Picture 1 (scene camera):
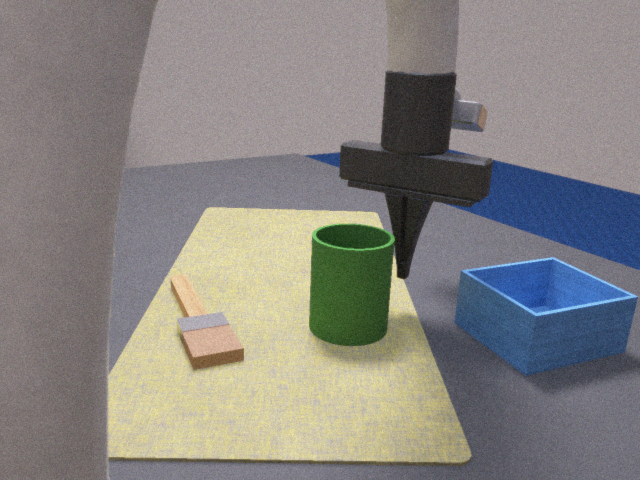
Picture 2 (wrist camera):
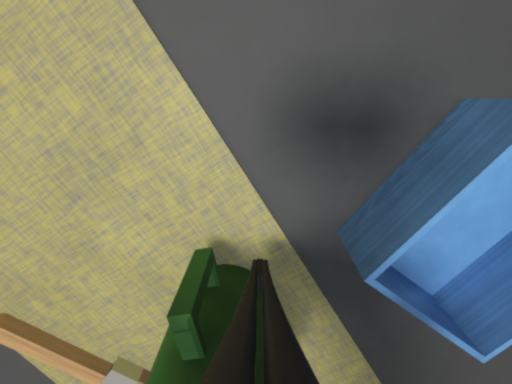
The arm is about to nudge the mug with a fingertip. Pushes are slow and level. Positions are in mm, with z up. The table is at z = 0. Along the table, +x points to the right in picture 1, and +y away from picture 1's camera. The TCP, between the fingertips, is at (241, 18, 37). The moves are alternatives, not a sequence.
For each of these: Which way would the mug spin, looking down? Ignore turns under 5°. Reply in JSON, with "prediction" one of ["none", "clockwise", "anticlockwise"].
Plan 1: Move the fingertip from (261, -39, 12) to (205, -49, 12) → {"prediction": "clockwise"}
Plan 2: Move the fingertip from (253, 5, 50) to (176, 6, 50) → {"prediction": "anticlockwise"}
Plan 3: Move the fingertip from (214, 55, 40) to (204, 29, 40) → {"prediction": "none"}
